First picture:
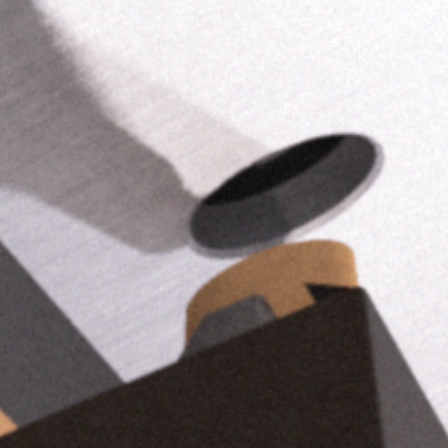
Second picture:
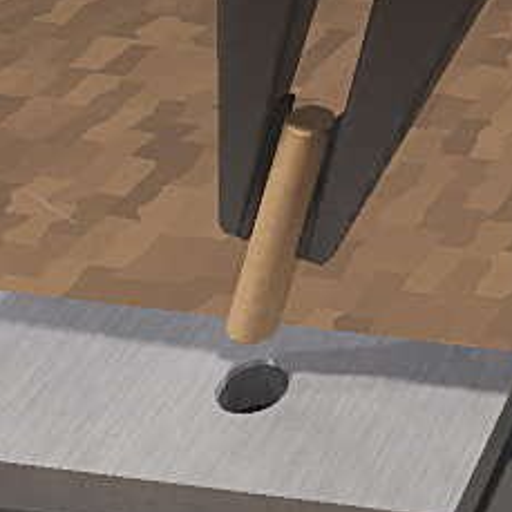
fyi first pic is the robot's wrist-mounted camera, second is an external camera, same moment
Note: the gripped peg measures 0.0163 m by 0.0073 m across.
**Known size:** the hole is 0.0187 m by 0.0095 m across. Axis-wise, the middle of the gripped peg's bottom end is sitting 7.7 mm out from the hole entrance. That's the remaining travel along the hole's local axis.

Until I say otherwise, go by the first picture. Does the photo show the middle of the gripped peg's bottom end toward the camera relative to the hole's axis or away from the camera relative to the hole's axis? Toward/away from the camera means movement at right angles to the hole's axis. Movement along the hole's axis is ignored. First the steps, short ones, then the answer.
The first picture: tip at [269, 284], hole at [284, 197]
The second picture: tip at [252, 327], hole at [254, 386]
Let g be the gap along the axis, d the offset away from the first picture's camera, and s the offset to the right in the first picture
s ≈ -3.8 mm
In the first picture it looks 6.8 mm out along the axis: 0.66 g + 0.75 d + 0.02 s = 6.8
In the second picture it looks -0.4 mm across the axis (right is positive): -0.89 d - 0.45 s = -0.4
Solving: g = 7.7 mm, d = 2.4 mm
Answer: Away
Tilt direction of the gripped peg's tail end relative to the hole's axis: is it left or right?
Left
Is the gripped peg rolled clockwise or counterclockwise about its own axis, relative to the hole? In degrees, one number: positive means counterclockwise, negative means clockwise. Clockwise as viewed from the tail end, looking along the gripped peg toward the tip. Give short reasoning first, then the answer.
Across its tip, its midline runs from [189, 318] to [351, 249]
Matched to the hole, that would run from [189, 318] to [351, 249]
So it's rolled about 0°
Answer: 0
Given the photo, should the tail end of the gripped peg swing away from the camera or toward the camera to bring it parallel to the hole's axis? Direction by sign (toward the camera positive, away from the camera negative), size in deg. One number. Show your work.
Tip at [269, 284]
10 mm back along its center line: [271, 351]
If it were straight, that would be at [295, 364]
The difference has a component of 16.7 px toward the camera
At about 8.25 px/mm, that's 16.7 / 8.25 = 2.0 mm
Its tail end leans asin(2.0 / 10) = 12° that way, so its tip points away from the camera
Answer: -12
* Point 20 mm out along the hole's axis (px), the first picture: [339, 351]
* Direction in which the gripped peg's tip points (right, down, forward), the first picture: [0.00, -0.56, 0.83]
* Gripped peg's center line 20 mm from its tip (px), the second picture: [287, 206]
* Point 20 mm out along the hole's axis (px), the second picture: [255, 263]
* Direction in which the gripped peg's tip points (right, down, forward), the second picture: [-0.29, 0.92, 0.27]
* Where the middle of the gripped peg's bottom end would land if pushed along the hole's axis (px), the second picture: [251, 373]
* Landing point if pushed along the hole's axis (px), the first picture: [251, 228]
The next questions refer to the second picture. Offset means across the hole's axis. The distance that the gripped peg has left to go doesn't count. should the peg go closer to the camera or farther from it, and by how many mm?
closer to the camera, 4.4 mm
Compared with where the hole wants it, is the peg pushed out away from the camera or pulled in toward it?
Pushed out
